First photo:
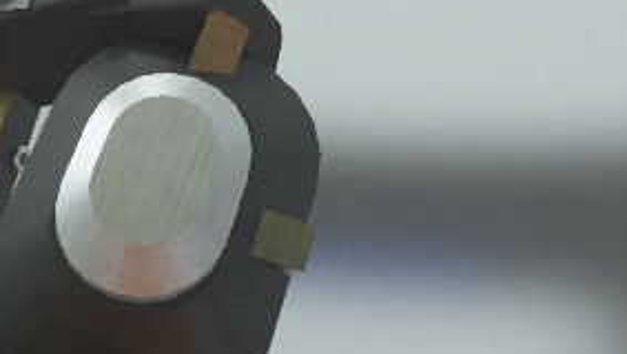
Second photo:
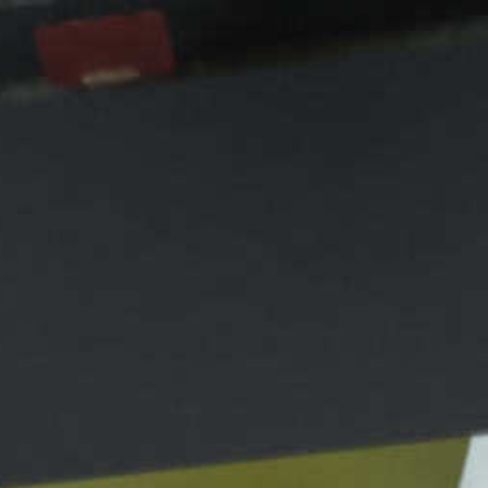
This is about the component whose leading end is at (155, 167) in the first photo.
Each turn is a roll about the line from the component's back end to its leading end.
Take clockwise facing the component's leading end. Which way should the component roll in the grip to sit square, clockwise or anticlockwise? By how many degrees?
anticlockwise, 6 degrees

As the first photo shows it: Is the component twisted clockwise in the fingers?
yes

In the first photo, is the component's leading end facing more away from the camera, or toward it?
toward
